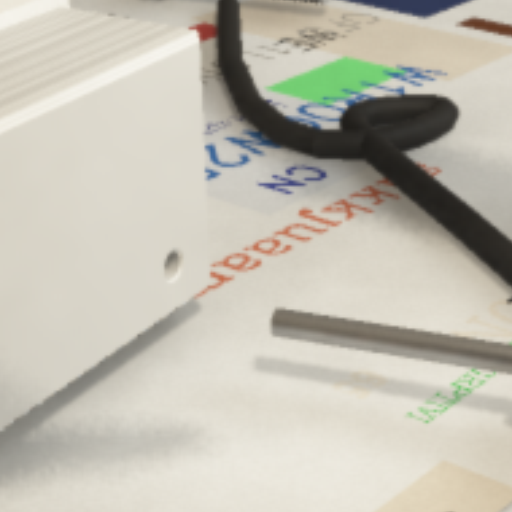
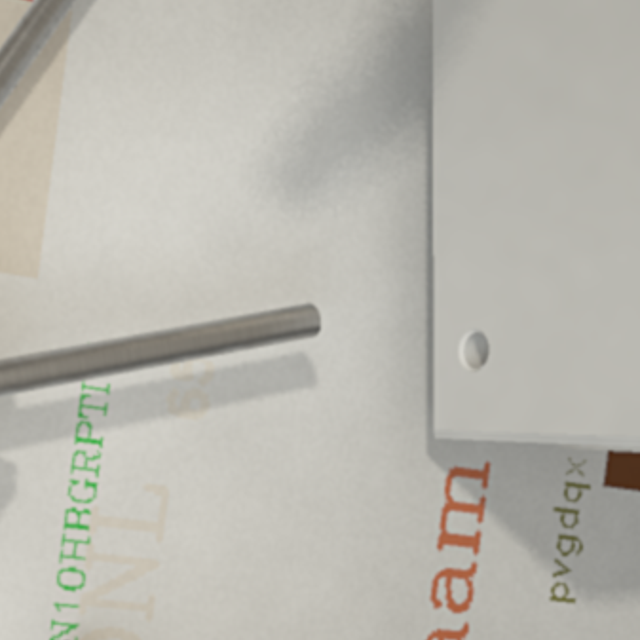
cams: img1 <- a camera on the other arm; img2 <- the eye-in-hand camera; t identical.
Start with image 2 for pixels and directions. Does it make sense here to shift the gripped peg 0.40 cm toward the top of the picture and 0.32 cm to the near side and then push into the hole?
Not yet. That move goes the wrong way. Swing the gripped peg's back end 9° toward the top of the picture, pivoting on its leading end. Shift the gripped peg 0.40 cm toward the bottom of the picture and 0.32 cm to the near side. Then slide it straight in.

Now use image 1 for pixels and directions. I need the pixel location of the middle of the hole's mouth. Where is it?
(173, 265)

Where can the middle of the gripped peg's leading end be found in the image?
(275, 322)

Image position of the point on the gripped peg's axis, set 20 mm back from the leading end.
(399, 341)

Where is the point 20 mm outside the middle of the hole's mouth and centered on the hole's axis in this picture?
(281, 292)

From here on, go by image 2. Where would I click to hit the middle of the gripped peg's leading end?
(310, 320)

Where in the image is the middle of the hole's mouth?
(473, 350)

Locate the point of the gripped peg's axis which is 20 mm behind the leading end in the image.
(166, 347)

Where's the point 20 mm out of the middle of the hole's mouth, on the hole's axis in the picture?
(334, 352)

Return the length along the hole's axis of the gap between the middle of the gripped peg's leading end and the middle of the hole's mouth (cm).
2.13 cm

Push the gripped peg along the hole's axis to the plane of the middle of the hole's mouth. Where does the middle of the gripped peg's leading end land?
(457, 319)

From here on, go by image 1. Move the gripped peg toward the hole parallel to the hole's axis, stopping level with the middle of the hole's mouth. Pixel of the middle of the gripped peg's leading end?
(160, 292)
